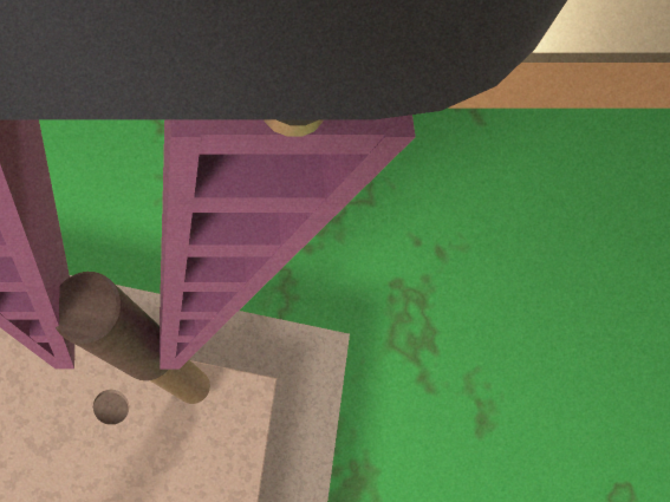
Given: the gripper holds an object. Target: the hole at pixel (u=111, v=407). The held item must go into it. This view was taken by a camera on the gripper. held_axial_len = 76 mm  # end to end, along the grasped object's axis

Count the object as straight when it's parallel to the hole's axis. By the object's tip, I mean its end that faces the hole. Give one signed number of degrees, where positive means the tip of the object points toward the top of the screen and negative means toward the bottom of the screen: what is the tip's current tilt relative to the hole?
3
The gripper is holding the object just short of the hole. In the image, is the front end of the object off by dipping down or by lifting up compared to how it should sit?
up
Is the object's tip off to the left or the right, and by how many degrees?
The right, 20°
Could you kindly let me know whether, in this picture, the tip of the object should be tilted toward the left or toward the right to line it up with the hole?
The tip should be tilted toward the left.
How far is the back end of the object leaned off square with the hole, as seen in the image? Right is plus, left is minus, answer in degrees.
-20°
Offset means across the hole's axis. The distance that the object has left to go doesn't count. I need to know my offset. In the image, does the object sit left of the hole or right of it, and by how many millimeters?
Right of it, 20.3 mm
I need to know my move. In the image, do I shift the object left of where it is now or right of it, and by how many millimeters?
Left of it, 20.3 mm
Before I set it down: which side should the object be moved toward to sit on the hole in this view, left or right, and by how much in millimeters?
Left, 20.3 millimeters
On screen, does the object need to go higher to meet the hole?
No
